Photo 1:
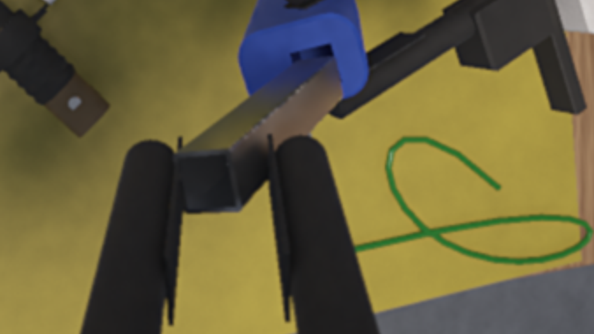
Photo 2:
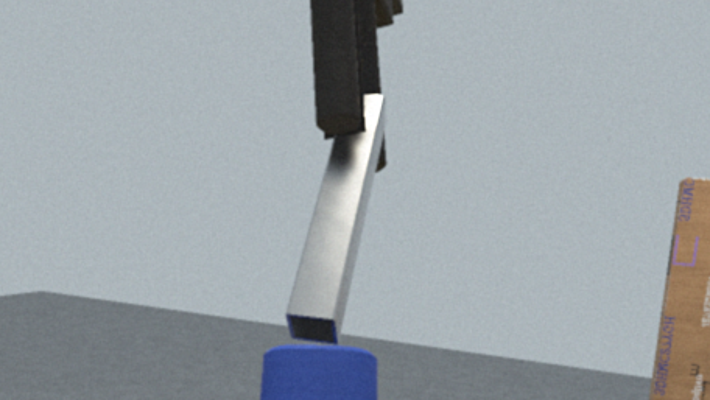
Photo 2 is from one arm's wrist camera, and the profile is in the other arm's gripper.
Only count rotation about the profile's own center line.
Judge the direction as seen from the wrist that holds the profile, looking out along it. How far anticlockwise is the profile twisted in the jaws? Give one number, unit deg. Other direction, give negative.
11
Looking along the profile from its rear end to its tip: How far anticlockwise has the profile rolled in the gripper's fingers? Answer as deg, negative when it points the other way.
11
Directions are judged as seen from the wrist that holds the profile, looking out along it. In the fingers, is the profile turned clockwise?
No
